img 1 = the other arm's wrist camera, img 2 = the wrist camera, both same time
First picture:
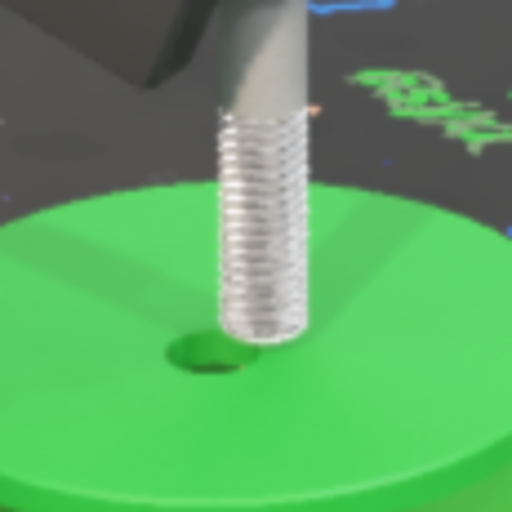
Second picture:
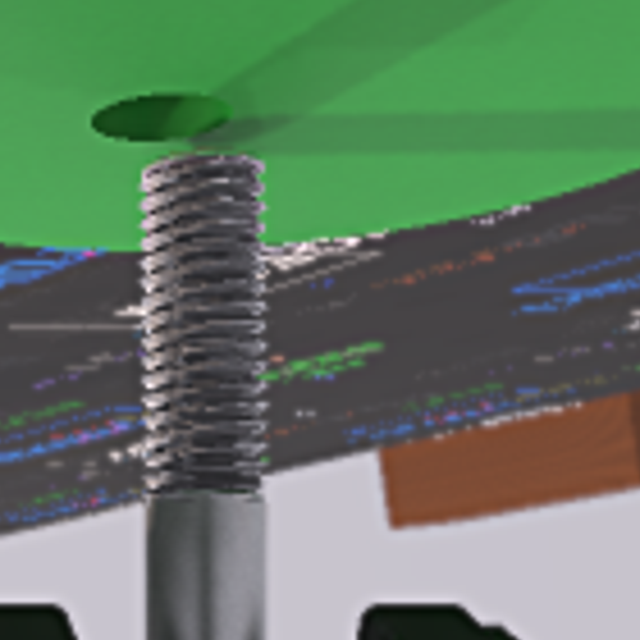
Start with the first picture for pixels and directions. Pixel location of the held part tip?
[264, 325]
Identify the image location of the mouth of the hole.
[212, 352]
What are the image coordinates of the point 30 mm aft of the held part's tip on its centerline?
[262, 14]
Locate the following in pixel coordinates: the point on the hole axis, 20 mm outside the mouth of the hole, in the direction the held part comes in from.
[205, 149]
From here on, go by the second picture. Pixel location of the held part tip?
[202, 165]
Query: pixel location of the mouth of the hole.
[161, 118]
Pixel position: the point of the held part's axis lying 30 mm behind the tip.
[205, 628]
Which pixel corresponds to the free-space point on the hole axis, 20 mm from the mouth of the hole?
[164, 434]
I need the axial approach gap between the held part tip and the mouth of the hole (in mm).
1.9 mm
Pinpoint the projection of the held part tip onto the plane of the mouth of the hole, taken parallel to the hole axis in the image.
[201, 137]
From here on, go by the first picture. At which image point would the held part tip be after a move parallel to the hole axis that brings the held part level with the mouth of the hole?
[264, 343]
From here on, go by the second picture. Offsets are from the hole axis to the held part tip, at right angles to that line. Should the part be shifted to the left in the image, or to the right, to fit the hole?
It should be shifted to the left.
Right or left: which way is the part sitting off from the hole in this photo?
right
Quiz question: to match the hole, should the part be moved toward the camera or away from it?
Toward it
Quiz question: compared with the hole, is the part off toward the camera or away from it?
Away from it
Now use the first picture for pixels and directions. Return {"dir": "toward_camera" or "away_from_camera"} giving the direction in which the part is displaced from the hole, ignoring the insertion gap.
{"dir": "away_from_camera"}
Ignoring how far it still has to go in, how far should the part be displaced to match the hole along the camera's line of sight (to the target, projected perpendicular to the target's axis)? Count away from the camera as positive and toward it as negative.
-1.3 mm
